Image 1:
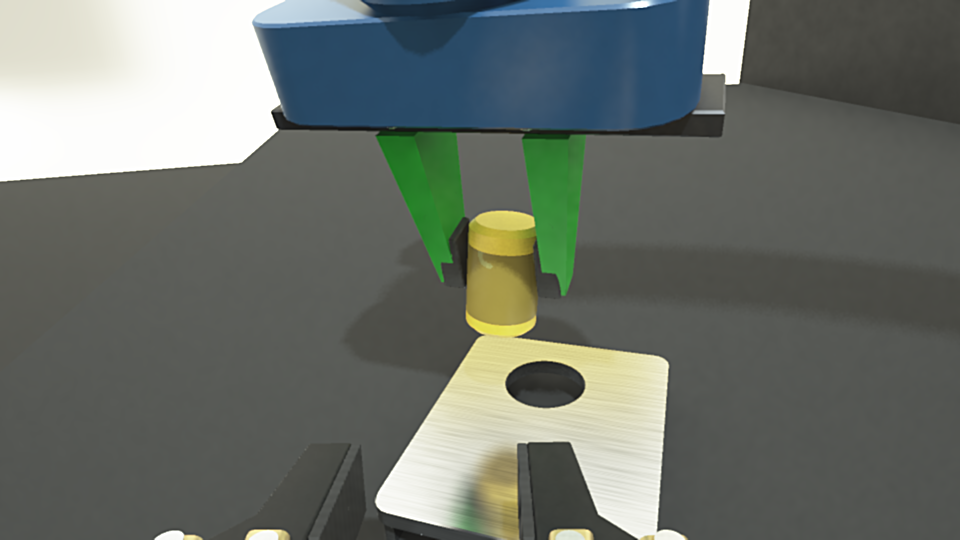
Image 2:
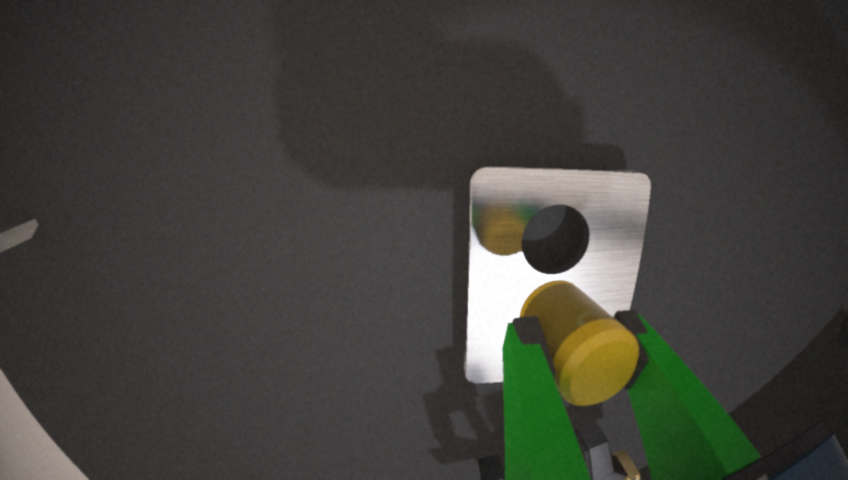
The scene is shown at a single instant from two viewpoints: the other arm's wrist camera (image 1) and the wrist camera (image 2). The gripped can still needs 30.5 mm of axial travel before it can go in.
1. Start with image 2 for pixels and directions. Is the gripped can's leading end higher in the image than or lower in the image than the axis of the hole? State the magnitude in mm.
Lower, 13.2 mm
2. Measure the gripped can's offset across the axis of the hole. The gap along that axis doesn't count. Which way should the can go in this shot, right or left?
It should go right.
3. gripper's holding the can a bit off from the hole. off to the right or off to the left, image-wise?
to the left
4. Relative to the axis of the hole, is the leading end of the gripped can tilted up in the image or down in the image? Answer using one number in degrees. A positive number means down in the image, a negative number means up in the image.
3
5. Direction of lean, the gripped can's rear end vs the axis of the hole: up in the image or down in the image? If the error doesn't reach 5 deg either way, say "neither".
neither
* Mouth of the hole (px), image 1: (545, 382)
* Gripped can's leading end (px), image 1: (500, 323)
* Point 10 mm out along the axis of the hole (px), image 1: (544, 359)
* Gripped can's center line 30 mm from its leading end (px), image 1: (505, 238)
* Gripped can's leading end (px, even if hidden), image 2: (549, 310)
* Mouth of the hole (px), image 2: (556, 240)
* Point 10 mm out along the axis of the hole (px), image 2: (565, 249)
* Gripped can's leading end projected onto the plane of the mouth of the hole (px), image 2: (525, 272)
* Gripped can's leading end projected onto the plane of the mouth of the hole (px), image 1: (503, 398)
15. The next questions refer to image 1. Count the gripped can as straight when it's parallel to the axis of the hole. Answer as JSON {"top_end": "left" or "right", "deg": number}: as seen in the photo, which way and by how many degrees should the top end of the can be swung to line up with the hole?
{"top_end": "left", "deg": 5}
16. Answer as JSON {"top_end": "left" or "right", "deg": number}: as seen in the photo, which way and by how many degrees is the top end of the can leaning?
{"top_end": "right", "deg": 5}
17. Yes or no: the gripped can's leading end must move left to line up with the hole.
No
